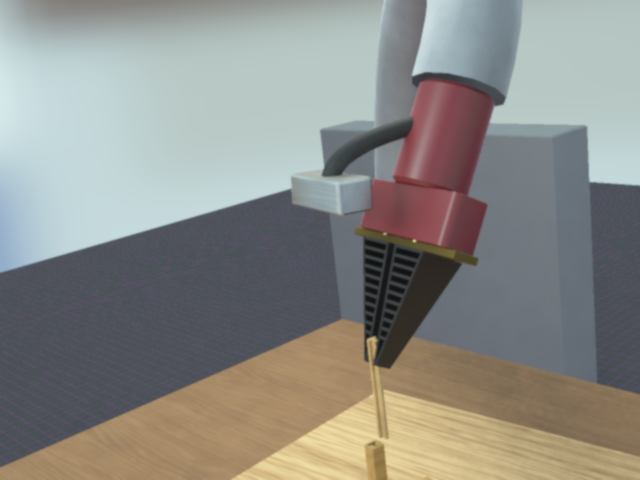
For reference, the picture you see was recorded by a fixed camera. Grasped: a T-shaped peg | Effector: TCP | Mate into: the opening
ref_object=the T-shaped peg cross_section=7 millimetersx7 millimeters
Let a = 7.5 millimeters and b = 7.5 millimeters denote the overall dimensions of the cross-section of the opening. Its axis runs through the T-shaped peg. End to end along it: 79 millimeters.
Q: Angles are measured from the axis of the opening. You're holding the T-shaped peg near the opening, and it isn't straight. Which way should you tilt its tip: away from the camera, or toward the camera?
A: toward
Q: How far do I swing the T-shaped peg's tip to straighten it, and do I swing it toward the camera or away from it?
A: 2°, toward the camera
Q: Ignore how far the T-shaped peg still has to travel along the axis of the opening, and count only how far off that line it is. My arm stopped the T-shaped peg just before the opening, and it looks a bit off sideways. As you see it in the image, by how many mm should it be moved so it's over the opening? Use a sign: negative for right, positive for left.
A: +8.5 mm
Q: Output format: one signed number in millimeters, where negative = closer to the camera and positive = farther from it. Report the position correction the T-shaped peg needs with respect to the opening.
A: -5.7
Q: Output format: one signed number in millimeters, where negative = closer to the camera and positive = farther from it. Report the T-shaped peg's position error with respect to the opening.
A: 5.7
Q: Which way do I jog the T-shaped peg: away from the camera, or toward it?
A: toward
